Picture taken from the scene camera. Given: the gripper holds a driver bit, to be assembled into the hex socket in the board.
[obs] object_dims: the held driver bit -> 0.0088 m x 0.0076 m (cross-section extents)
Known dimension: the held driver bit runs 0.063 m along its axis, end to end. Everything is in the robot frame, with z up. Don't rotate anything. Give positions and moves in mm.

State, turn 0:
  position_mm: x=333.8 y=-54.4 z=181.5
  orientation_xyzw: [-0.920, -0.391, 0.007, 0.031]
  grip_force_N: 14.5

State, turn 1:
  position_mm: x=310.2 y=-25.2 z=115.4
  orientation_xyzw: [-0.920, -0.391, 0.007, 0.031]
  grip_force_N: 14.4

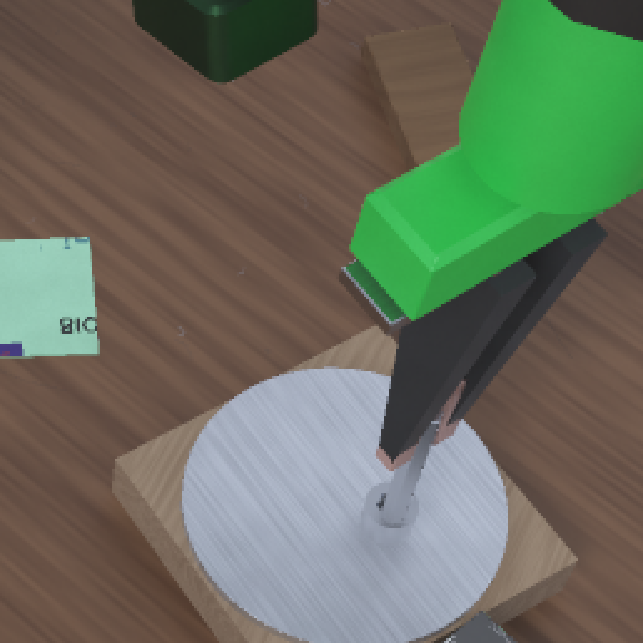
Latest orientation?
[-0.920, -0.391, 0.007, 0.031]
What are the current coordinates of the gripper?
x=310.2 y=-25.2 z=115.4
